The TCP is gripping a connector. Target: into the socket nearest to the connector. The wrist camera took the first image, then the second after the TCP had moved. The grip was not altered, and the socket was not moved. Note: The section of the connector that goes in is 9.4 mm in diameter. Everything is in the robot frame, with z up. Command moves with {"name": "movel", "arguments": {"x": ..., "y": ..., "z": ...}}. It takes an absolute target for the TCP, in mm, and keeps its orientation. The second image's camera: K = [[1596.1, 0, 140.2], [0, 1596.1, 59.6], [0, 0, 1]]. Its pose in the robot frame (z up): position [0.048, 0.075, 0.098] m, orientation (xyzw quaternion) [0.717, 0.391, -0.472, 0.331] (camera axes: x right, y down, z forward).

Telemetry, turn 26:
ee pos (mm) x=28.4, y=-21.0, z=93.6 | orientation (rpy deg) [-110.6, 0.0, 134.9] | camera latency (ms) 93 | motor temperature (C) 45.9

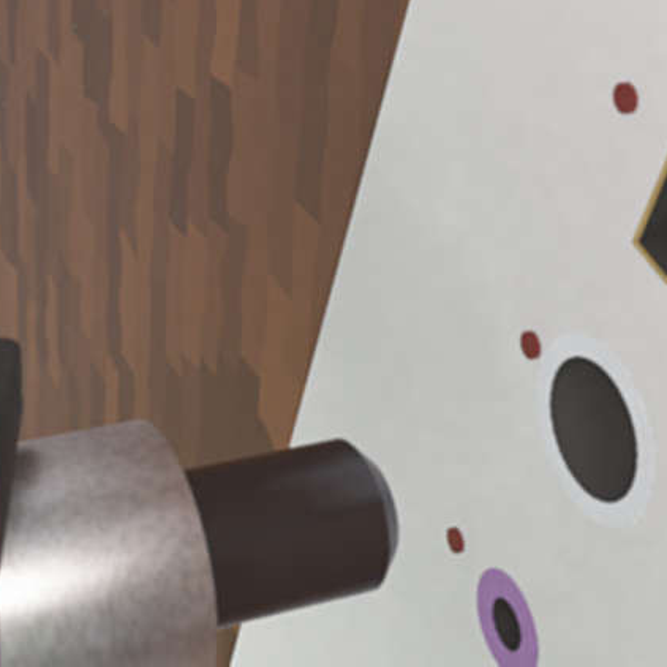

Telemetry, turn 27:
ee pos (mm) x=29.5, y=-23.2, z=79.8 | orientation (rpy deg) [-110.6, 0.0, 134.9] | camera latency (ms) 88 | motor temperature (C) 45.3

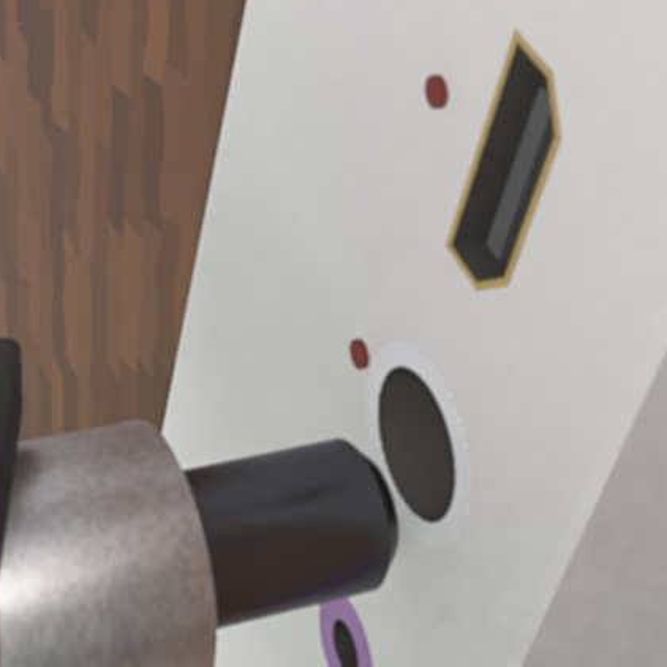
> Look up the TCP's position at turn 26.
x=28.4, y=-21.0, z=93.6
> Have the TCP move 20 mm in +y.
{"name": "movel", "arguments": {"x": 29.5, "y": -3.2, "z": 79.8}}
